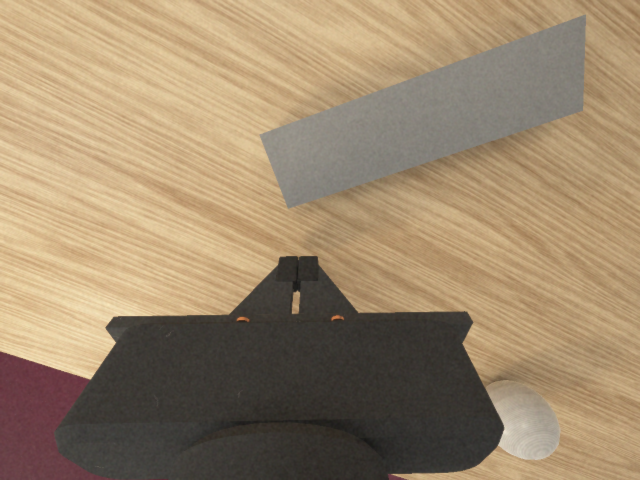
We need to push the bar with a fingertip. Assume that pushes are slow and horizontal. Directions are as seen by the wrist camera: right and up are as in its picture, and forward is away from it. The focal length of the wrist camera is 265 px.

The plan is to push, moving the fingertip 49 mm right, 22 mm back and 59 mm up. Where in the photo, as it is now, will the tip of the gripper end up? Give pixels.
(402, 137)

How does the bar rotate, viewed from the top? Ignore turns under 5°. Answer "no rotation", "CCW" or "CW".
CW
